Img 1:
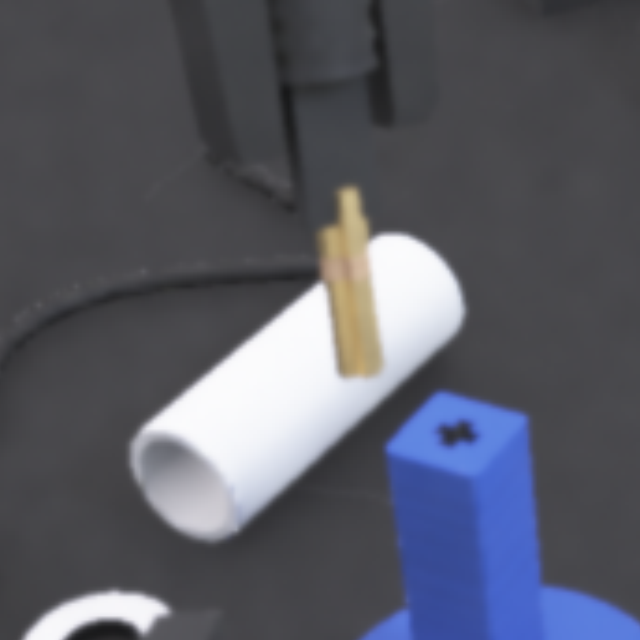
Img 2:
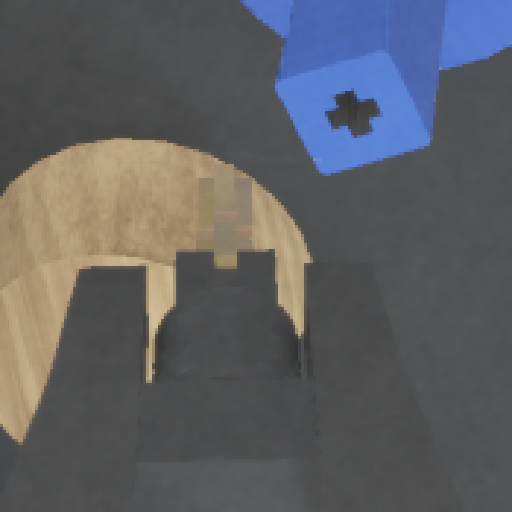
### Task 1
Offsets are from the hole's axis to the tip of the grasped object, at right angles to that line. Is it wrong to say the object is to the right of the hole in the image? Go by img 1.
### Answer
Yes
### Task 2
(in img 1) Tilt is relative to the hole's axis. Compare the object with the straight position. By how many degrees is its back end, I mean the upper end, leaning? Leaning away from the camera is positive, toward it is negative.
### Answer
+16°
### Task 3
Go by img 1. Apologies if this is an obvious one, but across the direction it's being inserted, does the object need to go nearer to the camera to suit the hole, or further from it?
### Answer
further
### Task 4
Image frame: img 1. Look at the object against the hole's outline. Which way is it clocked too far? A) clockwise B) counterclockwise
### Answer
A
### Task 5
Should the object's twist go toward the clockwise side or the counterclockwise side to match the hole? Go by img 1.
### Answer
counterclockwise
